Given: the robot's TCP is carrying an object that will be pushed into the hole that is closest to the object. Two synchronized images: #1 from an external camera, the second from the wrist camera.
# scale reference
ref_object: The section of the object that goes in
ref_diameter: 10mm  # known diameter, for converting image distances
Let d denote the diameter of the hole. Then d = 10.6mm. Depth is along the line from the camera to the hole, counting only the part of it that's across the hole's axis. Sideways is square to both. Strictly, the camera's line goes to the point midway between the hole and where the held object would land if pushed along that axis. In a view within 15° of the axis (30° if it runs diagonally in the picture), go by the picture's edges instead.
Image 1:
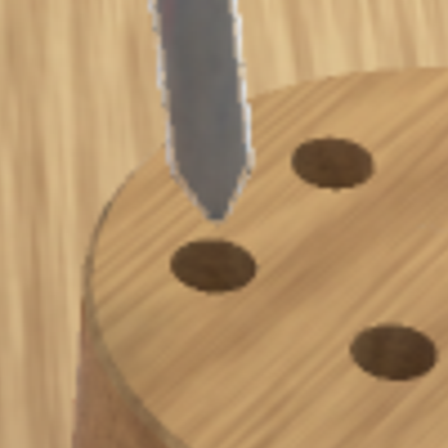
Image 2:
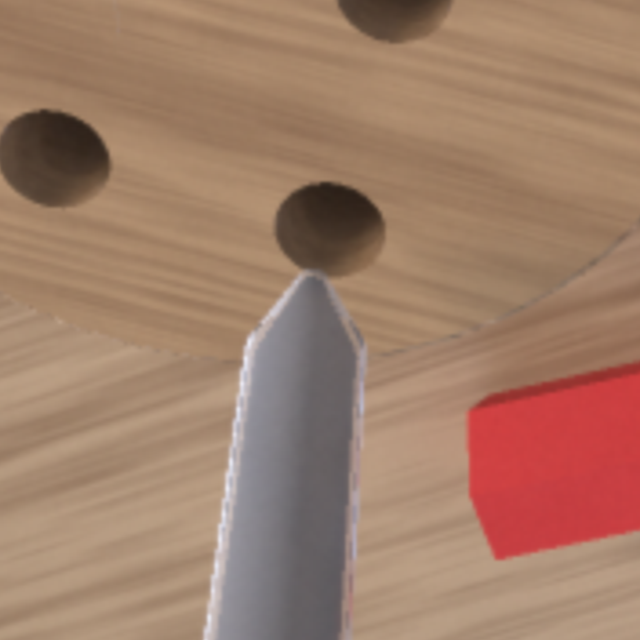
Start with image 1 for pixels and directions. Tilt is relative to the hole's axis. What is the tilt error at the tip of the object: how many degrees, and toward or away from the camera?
7° away from the camera
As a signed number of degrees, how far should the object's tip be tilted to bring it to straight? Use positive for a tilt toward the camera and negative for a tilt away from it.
+7°
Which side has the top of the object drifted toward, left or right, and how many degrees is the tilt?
Left, 8°
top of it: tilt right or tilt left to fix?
right
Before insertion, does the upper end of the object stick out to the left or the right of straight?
left
